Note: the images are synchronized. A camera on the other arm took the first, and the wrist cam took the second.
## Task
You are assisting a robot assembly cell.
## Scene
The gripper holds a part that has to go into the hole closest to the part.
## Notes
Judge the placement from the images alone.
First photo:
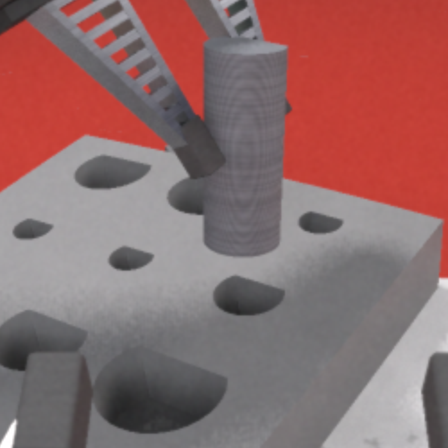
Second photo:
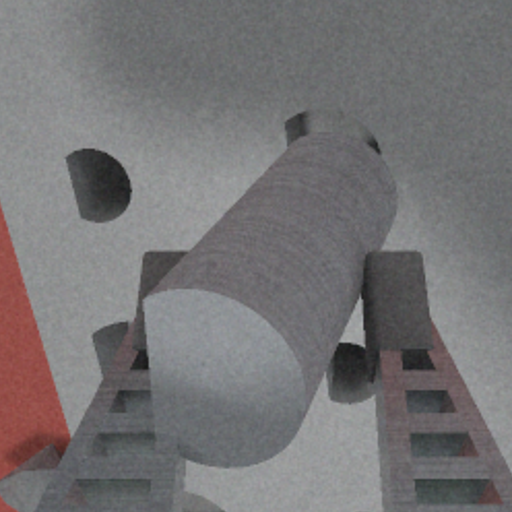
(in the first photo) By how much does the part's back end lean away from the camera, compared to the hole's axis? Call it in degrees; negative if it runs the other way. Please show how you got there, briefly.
If it were straight, the part would be seen about 57° from end-on
It's seen about 64° from end-on
Its back end leans 64 - 57 = 7° further from the camera, so its leading end points nearer to the camera
Answer: +7
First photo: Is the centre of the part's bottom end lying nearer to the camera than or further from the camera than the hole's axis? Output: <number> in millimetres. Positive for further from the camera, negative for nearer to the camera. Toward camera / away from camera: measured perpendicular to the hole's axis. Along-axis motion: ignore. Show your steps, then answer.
The first photo: leading end at (241, 239), hole at (248, 293)
The second photo: leading end at (330, 197), hole at (323, 166)
Let g be the gap along the axis, d the offset away from the first photo's camera, and s the offset to the right in the first photo
s ≈ -0.9 mm
In the first photo it looks 20.2 mm out along the axis: 0.8 g + 0.59 d = 20.2
In the second photo it looks 5.7 mm out along the axis: 0.32 g + 0.8 d - 0.51 s = 5.7
Solving: g = 29.0 mm, d = -5.0 mm
Answer: -5.0
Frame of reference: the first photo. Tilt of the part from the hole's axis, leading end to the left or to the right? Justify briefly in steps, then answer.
Leading end at (241, 239)
50 mm back along its center line: (244, 111)
If it were straight, that would be at (230, 118)
The difference has a component of 14.2 px to the right
At about 2.93 px/mm, that's 14.2 / 2.93 = 4.8 mm
Its back end leans asin(4.8 / 50) = 6° that way, so its leading end points to the left
Answer: left
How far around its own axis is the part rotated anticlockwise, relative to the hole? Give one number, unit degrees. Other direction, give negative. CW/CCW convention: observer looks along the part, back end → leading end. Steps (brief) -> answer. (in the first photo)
Across its leading end, its midline runs from (213, 228) to (271, 251)
Matched to the hole, that would run from (210, 230) to (274, 249)
So it's rolled about 8° clockwise
Answer: -8
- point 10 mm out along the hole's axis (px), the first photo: (247, 272)
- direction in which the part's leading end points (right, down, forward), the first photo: [-0.03, 0.79, 0.61]
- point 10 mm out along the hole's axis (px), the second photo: (319, 180)
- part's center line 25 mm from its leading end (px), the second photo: (300, 243)
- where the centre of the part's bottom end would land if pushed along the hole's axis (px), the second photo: (340, 156)
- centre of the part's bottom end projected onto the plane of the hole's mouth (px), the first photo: (247, 300)
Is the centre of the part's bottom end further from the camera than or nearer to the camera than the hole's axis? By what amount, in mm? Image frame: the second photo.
nearer, 3.5 mm
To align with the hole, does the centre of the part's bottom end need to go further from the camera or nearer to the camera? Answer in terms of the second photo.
further
